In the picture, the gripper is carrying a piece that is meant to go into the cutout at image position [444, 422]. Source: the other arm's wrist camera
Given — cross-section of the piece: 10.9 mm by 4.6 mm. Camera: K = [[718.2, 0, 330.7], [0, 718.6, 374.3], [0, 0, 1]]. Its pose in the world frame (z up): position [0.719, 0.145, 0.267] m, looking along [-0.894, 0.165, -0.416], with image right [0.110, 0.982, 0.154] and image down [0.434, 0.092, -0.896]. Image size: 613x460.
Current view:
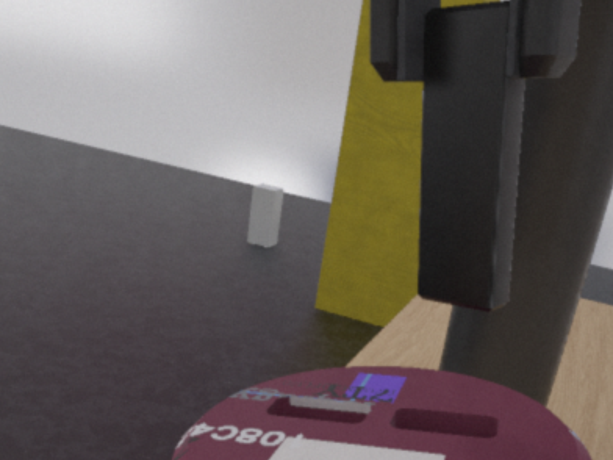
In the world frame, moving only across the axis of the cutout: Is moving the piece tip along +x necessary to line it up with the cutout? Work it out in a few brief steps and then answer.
Move right ≈ -1.4 mm, along [0.28, 0.94, 0.18]
Move farther from the camera ≈ -9.8 mm, along [-0.96, 0.29, -0.04]
x: -1.4 × 0.28 + -9.8 × -0.96 = 9.0 mm
So: yes
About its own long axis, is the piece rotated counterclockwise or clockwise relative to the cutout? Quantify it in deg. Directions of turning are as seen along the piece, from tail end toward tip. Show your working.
Across its tip, its midline runs from (429, 296) to (495, 309)
Matched to the cutout, that would run from (423, 300) to (501, 305)
So it's rolled about 25° clockwise
So: clockwise, 25°
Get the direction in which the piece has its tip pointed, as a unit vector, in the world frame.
[0.08, 0.16, -0.98]
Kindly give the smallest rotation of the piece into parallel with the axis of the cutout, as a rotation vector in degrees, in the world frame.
[0, 0, 0]
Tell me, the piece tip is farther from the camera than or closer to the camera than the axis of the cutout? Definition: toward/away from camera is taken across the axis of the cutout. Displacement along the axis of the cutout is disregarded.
farther
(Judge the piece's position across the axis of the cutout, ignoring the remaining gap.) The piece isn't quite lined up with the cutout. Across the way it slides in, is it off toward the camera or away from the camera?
away
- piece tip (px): (461, 302)
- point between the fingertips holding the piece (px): (468, 79)
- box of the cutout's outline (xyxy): [387, 406, 500, 439]
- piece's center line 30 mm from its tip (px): (474, 34)
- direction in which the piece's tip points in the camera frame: [0.02, 0.93, 0.36]
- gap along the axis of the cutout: 11.8 mm
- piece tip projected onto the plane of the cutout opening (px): (457, 391)
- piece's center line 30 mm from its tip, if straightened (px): (474, 34)
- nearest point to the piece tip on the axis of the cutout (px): (448, 325)
